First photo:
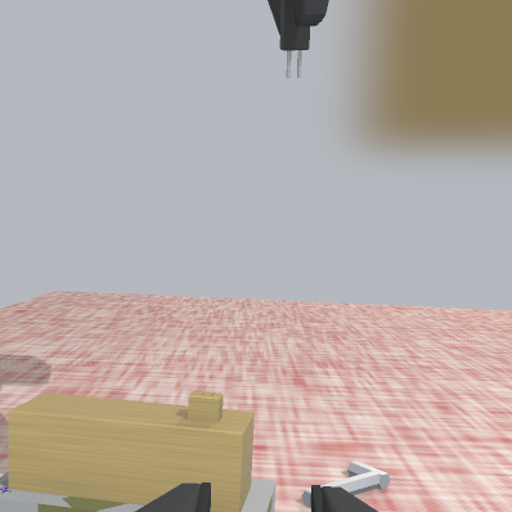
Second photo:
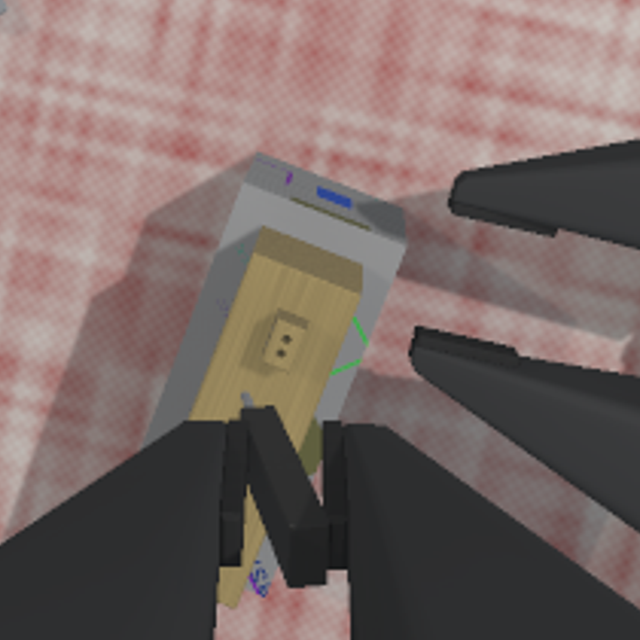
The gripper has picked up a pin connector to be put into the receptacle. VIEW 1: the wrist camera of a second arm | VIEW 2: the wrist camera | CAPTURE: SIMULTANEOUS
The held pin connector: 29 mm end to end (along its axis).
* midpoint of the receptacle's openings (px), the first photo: (206, 394)
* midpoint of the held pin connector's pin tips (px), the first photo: (293, 77)
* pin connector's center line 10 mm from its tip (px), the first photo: (295, 31)
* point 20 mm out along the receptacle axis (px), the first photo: (209, 313)
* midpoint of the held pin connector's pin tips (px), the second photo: (244, 406)
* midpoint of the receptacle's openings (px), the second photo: (283, 347)
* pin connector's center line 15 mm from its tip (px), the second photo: (274, 476)
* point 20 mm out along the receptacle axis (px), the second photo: (274, 389)
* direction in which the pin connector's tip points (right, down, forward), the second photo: [-0.17, -0.20, 0.97]
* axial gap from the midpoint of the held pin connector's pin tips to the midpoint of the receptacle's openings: 76 mm
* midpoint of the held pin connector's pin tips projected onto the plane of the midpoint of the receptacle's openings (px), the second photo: (288, 237)
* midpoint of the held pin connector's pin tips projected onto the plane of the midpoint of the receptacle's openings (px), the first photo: (277, 394)
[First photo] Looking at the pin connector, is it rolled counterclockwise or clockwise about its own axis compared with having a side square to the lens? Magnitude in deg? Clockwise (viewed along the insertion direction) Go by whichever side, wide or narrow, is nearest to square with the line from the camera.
Can't tell exactly from this view: probably between 16.0 degrees clockwise and 24.0 degrees counterclockwise. I'd look again from closer, or from another side.
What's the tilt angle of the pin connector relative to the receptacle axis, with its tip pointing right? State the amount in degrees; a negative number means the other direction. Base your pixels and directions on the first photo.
2.3
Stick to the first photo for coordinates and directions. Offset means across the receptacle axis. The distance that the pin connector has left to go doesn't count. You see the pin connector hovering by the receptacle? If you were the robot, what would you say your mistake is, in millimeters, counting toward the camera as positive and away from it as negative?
-3 mm
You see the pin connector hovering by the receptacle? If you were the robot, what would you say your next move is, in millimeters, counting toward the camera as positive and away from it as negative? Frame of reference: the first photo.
+3 mm
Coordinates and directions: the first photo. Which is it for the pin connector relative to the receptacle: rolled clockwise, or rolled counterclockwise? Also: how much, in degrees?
Can't tell exactly from this view: somewhere between 3.0 degrees clockwise and 29.0 degrees counterclockwise. A closer look or another angle would help.
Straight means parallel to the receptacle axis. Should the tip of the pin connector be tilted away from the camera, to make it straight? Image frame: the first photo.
No
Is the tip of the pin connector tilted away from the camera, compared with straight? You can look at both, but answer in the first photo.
Yes
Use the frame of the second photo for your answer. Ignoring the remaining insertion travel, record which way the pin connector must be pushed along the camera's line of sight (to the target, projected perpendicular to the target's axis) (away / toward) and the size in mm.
Away, 18 mm
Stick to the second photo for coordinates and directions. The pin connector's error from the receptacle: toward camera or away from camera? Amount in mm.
Toward camera, 18 mm.
